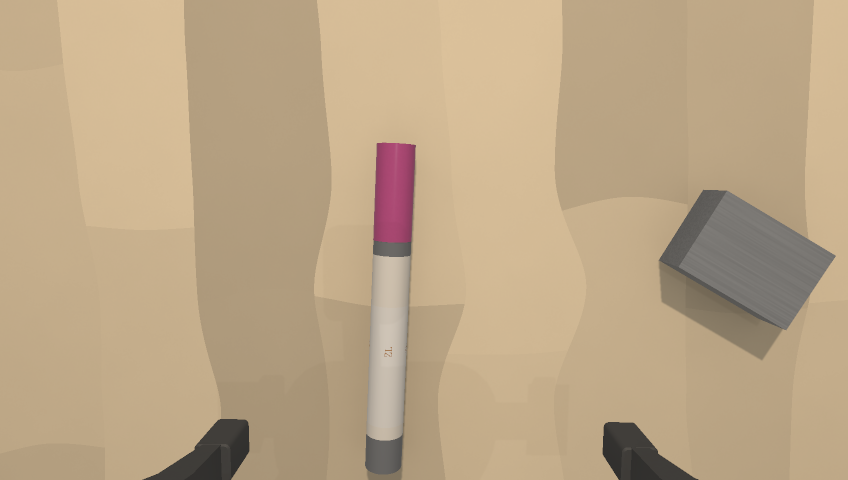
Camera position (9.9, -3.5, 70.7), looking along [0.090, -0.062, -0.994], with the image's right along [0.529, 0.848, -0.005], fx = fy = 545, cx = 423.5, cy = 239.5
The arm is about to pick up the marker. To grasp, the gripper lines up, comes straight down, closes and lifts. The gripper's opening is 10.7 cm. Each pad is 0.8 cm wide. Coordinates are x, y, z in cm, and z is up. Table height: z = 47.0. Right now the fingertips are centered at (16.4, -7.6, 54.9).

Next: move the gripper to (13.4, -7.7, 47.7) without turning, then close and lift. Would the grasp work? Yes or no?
Yes

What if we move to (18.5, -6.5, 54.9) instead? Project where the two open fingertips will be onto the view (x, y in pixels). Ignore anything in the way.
(319, 471) and (670, 474)

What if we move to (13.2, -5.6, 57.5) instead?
(211, 336) and (642, 339)

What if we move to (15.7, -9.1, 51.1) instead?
(239, 393) and (526, 395)

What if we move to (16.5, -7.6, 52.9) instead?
(269, 408) and (583, 411)
